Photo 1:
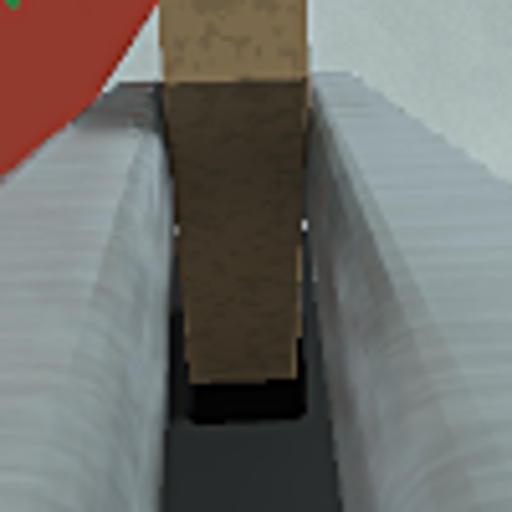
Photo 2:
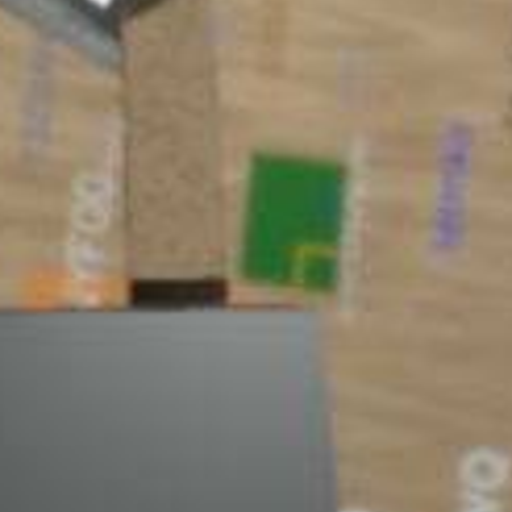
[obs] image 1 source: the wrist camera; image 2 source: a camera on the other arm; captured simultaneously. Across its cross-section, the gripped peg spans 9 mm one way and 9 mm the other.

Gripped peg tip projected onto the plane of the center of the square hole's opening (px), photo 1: (242, 347)
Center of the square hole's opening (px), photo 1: (244, 364)
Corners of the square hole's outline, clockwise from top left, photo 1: (183, 310), (300, 304), (306, 419), (186, 424)
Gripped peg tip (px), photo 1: (241, 329)
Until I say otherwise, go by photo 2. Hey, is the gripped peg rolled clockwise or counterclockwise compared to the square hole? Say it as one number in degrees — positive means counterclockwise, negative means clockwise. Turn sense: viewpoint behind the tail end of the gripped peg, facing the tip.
0
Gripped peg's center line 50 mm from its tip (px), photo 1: (234, 83)
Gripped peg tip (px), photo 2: (178, 307)
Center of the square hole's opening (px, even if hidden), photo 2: (162, 349)
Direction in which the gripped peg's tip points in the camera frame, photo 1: [-0.02, 0.45, 0.89]
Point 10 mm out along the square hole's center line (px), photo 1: (242, 326)
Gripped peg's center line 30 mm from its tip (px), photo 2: (167, 62)
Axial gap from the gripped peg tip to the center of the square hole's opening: 5 mm
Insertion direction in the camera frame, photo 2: [0.02, 0.85, -0.53]
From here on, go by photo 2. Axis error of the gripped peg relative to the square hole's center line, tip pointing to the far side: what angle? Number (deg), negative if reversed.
0
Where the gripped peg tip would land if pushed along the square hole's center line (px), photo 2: (179, 349)
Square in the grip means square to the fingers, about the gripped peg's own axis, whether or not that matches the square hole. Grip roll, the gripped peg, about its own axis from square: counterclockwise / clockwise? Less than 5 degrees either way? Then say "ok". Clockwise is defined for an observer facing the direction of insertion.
ok
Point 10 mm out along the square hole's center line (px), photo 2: (159, 260)
